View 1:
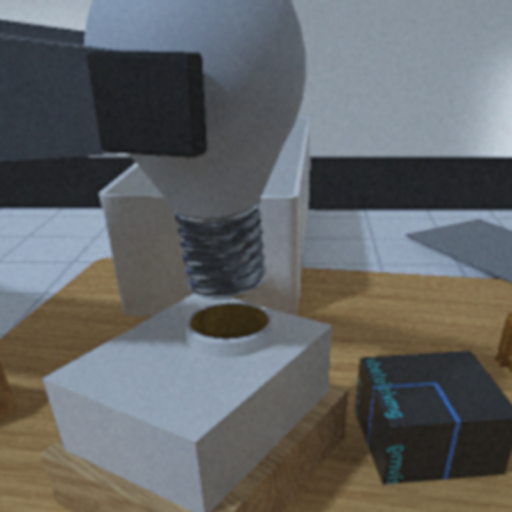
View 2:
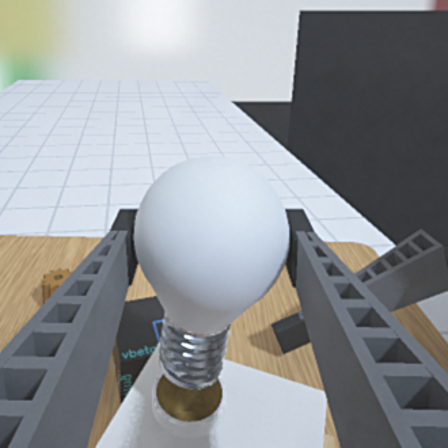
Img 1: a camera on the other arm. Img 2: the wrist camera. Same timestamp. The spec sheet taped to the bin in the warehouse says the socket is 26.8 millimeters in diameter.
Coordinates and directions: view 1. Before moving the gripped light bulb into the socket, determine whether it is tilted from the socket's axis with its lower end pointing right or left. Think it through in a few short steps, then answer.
Lower end at (227, 281)
50 mm back along its center line: (203, 106)
If it were straight, that would be at (214, 102)
The difference has a component of 11.5 px left
At about 3.81 px/mm, that's 11.5 / 3.81 = 3.0 mm
Its back end leans asin(3.0 / 50) = 3° that way, so its lower end points right
Final answer: Right
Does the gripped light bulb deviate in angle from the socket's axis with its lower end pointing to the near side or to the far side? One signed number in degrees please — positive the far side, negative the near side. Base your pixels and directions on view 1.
5
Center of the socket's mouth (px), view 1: (229, 320)
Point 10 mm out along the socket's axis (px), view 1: (227, 292)
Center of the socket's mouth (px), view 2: (189, 390)
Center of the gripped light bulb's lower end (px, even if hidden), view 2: (190, 361)
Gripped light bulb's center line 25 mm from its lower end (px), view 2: (198, 309)
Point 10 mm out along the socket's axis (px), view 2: (190, 370)
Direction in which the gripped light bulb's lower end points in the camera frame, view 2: [-0.12, 0.95, 0.28]
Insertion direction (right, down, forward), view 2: [-0.03, 0.97, 0.25]
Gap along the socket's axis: 13.7 mm
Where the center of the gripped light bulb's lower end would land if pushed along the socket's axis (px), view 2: (189, 390)
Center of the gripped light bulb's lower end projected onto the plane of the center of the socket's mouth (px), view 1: (230, 320)
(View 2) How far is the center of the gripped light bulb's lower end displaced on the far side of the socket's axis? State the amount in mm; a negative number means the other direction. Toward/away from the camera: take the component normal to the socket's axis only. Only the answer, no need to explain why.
0.2
